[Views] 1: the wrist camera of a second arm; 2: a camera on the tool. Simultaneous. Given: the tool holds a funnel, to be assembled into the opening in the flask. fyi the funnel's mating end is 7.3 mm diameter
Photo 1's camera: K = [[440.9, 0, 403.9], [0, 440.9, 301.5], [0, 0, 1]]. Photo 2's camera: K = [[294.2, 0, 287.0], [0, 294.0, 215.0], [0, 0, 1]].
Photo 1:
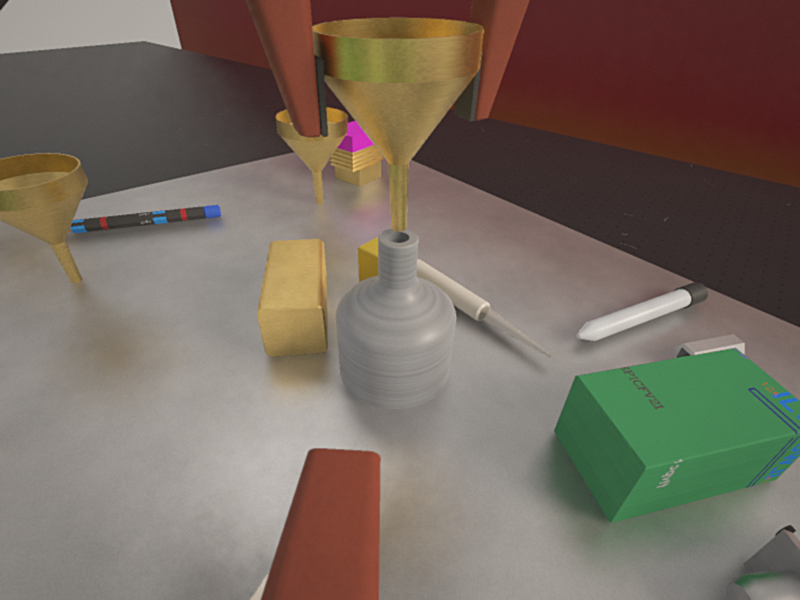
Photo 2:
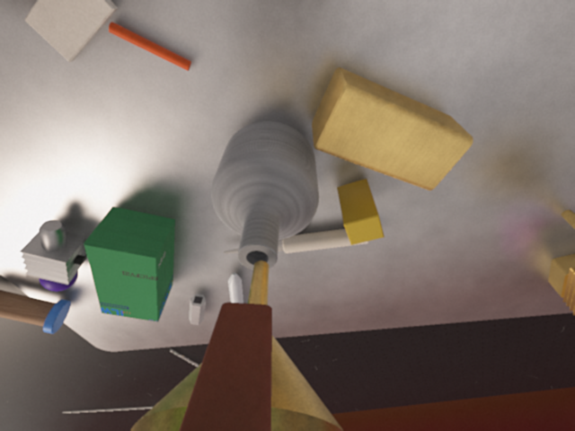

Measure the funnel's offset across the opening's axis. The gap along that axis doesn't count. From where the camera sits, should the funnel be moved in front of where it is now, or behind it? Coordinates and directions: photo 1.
in front
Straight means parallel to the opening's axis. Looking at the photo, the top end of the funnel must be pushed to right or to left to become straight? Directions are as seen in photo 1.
right
